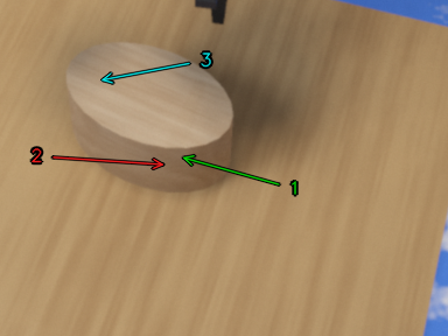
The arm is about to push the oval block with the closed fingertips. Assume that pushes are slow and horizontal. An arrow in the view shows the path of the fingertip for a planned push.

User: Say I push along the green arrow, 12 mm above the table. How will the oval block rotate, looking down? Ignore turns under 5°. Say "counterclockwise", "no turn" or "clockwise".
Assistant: clockwise
